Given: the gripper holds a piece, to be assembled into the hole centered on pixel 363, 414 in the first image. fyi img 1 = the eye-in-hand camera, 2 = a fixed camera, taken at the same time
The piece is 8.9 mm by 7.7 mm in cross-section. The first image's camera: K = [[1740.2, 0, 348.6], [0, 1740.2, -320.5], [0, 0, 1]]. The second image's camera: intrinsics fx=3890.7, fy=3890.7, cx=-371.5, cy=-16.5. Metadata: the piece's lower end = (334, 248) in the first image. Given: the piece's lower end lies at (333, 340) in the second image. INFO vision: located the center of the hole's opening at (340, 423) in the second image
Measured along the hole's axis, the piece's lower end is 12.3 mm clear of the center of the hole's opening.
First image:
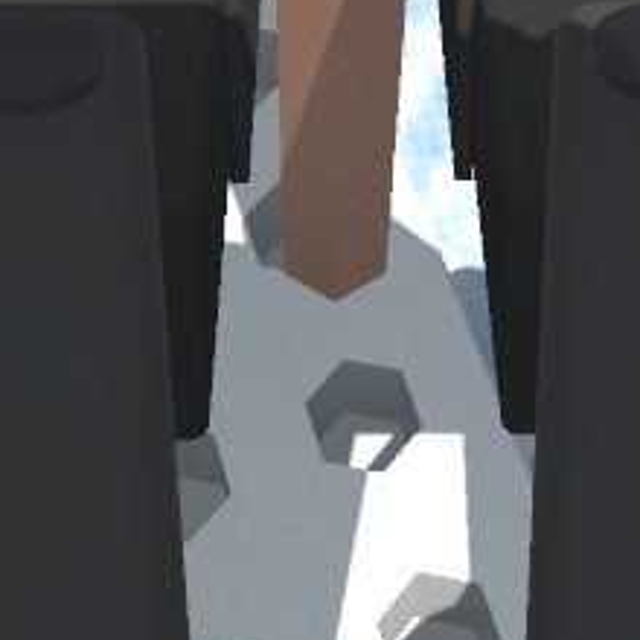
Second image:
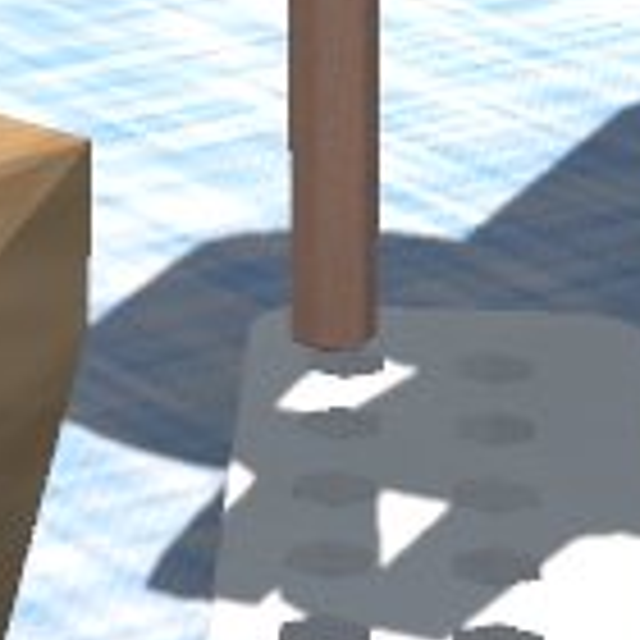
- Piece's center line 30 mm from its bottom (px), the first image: (339, 47)
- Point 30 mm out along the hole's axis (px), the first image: (362, 234)
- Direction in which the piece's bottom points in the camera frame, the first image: [-0.02, 0.67, 0.74]
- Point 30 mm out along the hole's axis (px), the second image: (342, 147)
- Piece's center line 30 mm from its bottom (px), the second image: (333, 51)
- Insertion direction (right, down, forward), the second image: [0.04, 0.96, 0.28]
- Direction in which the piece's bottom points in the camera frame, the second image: [0.04, 0.97, 0.23]
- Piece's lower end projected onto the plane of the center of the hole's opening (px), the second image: (332, 453)
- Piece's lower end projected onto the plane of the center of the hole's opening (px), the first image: (336, 318)

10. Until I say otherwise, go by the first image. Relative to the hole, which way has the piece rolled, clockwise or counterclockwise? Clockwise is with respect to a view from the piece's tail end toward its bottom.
Clockwise

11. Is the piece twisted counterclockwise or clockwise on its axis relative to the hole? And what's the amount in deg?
Clockwise, 18°

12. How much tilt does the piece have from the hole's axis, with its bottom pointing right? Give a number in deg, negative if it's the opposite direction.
-1

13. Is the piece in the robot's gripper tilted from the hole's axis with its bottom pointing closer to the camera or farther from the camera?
Farther

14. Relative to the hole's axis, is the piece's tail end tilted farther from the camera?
No

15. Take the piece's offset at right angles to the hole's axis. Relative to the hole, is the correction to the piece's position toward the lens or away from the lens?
Toward the lens

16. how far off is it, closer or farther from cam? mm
farther, 7.8 mm

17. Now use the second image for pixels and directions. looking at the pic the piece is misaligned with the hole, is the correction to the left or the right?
to the right

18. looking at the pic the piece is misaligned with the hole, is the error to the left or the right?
to the left
